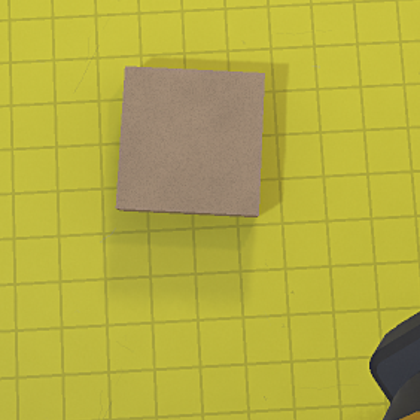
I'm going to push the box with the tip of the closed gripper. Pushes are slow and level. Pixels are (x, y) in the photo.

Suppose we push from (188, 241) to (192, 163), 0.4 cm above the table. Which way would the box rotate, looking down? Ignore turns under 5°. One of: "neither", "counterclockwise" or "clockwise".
neither
